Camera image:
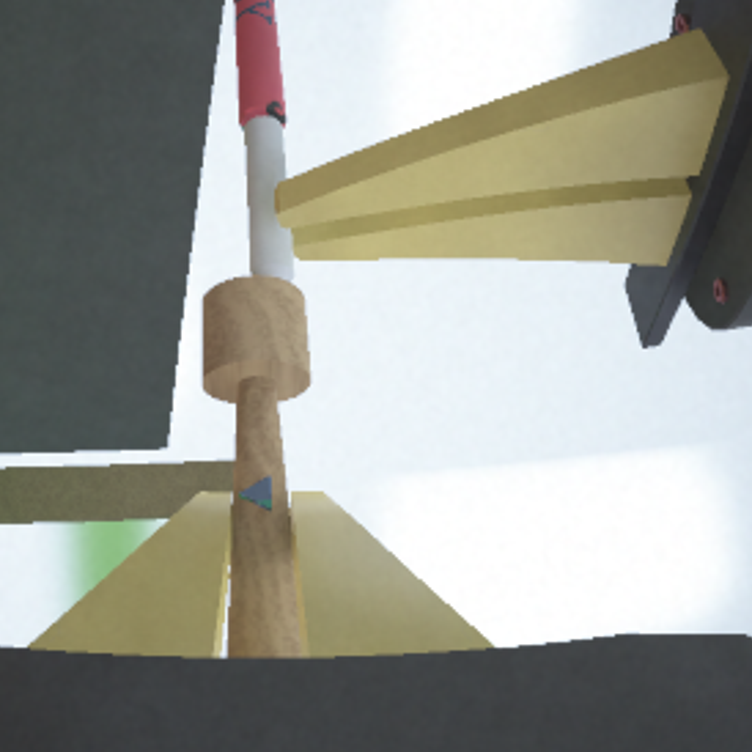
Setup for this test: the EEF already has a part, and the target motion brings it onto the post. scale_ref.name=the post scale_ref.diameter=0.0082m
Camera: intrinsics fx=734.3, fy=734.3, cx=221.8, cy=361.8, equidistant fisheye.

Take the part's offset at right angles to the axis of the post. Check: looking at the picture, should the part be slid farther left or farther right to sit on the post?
Farther right

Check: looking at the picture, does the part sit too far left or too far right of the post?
Too far left

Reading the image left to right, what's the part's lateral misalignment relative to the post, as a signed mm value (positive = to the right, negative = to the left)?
-3.8 mm
